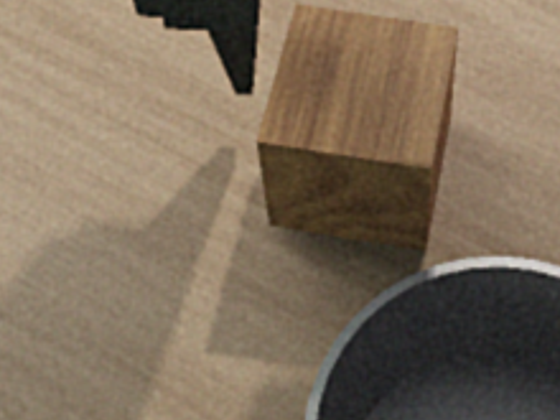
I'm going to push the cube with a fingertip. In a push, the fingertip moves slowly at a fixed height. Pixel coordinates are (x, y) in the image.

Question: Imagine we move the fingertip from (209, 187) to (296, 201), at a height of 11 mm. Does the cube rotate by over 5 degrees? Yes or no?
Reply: Yes
